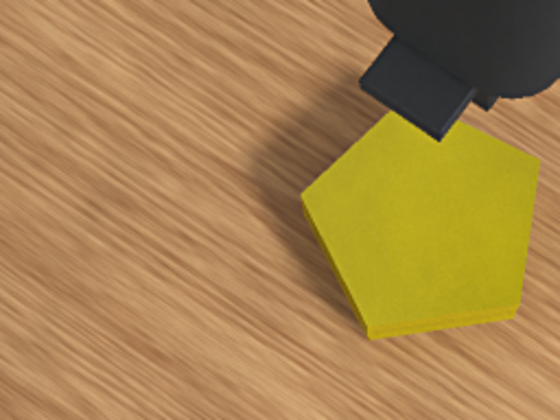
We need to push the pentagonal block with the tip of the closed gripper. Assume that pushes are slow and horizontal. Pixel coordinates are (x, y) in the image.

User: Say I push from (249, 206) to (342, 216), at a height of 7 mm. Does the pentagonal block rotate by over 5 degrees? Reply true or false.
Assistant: false
